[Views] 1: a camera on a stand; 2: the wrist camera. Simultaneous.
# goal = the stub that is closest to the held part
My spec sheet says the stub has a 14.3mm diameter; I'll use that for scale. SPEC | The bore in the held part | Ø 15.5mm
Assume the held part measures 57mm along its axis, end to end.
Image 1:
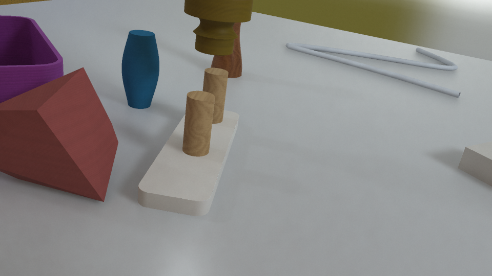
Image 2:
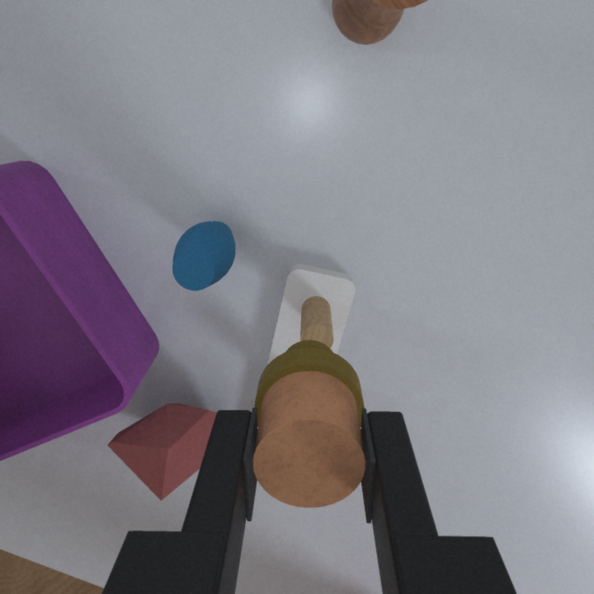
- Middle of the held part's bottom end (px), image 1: [213, 50]
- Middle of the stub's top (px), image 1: [216, 71]
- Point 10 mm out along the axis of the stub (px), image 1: [218, 55]
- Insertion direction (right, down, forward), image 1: [-0.13, 0.90, 0.41]
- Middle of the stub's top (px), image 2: [316, 339]
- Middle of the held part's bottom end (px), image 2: [309, 363]
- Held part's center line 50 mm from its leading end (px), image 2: [309, 448]
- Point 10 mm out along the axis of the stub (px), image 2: [317, 351]
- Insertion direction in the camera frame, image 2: [0.03, -0.39, 0.92]
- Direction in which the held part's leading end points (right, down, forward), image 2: [0.03, -0.39, 0.92]
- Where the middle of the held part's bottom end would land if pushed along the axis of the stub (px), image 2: [309, 347]
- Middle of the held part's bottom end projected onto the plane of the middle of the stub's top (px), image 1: [211, 72]

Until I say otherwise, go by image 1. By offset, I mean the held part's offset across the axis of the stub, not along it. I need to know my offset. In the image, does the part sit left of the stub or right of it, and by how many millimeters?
Left of it, 2.9 mm

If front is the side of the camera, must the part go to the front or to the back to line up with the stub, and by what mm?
To the back, 4.1 mm.

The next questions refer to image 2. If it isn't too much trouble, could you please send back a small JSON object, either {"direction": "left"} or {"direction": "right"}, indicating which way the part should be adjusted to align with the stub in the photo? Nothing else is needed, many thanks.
{"direction": "right"}

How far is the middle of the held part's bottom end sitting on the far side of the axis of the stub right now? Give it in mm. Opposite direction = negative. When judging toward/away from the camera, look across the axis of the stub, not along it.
3.8

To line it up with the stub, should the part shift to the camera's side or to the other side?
the camera's side
